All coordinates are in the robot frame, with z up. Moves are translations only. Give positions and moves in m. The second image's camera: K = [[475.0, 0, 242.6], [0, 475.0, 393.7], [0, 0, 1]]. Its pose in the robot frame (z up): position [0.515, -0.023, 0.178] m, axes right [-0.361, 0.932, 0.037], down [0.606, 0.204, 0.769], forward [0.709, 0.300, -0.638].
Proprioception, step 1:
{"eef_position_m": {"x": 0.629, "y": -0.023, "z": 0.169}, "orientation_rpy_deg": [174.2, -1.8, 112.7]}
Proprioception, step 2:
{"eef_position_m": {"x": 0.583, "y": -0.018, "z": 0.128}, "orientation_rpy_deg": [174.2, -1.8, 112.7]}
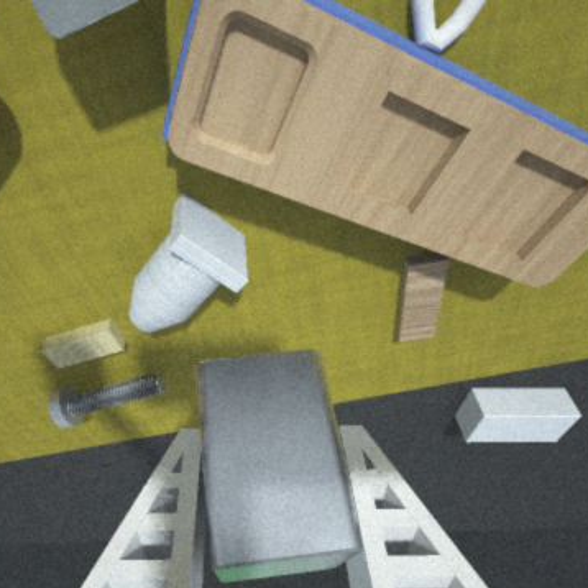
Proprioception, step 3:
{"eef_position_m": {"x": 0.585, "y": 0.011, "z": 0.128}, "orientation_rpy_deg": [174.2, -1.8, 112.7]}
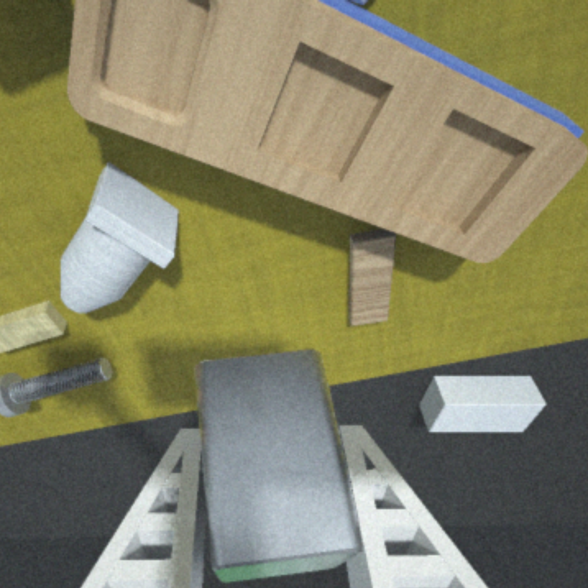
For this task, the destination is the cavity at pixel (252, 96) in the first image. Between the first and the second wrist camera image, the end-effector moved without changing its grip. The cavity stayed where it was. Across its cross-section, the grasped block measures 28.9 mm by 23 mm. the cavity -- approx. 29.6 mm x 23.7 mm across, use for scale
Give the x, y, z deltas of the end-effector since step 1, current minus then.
{"x": -0.044, "y": 0.034, "z": -0.041}
